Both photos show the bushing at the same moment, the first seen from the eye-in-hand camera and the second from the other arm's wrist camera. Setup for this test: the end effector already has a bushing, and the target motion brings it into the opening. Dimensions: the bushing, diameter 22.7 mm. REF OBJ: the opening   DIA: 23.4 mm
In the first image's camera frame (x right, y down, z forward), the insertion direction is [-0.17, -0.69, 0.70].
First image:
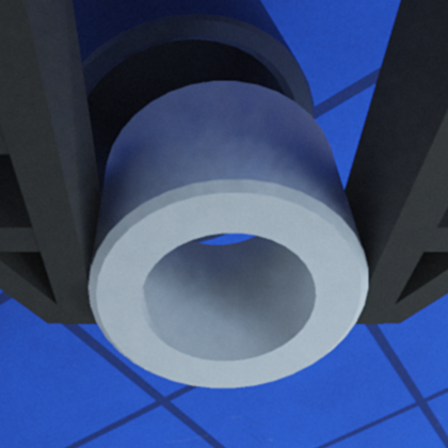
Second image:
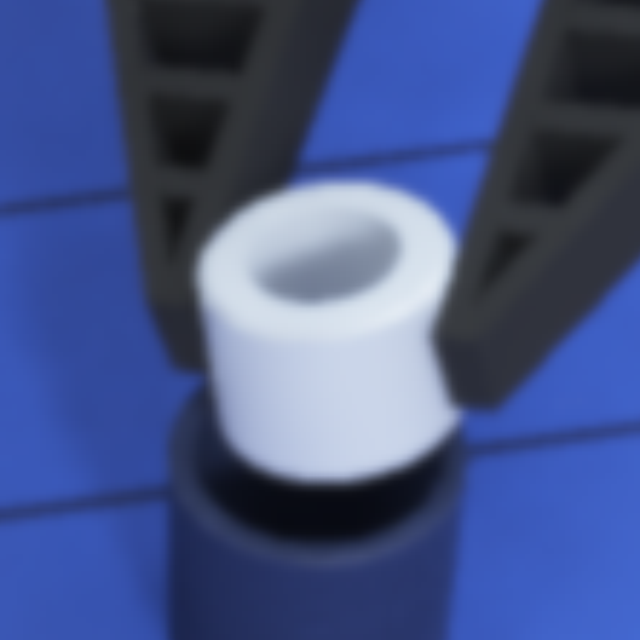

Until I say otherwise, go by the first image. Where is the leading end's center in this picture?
(219, 188)
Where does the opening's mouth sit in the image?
(184, 147)
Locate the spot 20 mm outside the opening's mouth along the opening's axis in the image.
(226, 278)
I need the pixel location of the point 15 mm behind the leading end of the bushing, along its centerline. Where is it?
(227, 290)
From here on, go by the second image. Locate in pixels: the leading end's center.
(342, 398)
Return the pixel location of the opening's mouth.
(317, 448)
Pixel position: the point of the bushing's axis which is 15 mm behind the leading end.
(325, 268)
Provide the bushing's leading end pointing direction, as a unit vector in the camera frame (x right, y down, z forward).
[0.19, 0.68, 0.71]
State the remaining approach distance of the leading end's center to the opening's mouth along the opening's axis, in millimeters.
7.5 mm
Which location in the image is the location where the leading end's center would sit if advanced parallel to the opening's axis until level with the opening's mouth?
(338, 454)
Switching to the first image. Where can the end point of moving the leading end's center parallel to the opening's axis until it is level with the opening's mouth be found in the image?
(204, 146)
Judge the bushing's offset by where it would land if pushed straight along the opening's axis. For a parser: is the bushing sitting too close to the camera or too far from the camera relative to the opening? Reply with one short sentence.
It is too far from the camera.
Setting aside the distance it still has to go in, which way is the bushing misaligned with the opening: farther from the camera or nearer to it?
Farther
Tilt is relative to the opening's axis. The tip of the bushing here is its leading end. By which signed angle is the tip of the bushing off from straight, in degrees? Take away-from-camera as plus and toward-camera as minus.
+6°
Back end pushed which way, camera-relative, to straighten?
Away from the camera.
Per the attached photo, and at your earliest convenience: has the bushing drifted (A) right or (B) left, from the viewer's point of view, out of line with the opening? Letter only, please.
A
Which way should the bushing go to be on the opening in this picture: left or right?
left
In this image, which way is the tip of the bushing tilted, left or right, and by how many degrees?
Right, 9 degrees
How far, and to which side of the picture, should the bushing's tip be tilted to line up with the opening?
9° to the left
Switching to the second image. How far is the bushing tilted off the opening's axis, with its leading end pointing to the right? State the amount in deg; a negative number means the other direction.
8
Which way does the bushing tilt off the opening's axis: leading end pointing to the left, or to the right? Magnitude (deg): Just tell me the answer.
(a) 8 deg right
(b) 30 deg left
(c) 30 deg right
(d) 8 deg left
a
